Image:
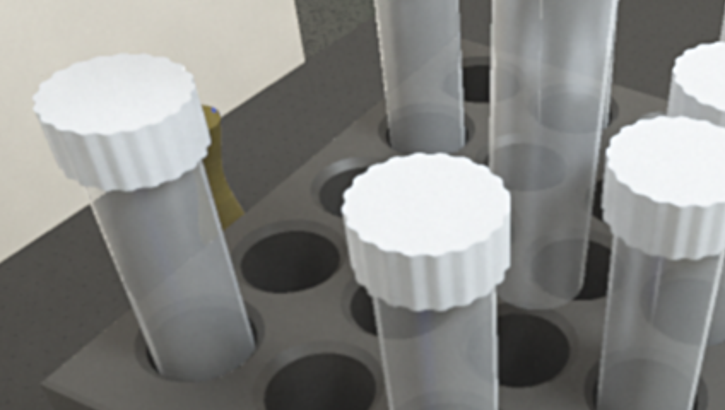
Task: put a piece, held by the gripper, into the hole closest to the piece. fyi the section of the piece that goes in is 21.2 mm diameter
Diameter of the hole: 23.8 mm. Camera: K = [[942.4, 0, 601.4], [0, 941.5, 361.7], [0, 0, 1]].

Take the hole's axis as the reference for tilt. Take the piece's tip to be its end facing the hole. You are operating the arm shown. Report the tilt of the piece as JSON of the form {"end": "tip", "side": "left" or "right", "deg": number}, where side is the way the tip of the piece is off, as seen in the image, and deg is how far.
{"end": "tip", "side": "left", "deg": 2.0}
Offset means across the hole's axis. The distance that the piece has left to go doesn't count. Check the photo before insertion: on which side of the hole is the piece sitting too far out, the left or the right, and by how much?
The right, 3.5 mm
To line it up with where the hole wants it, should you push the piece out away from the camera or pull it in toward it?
Pull in
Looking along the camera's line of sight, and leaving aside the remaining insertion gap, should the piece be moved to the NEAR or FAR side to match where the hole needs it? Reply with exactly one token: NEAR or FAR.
NEAR
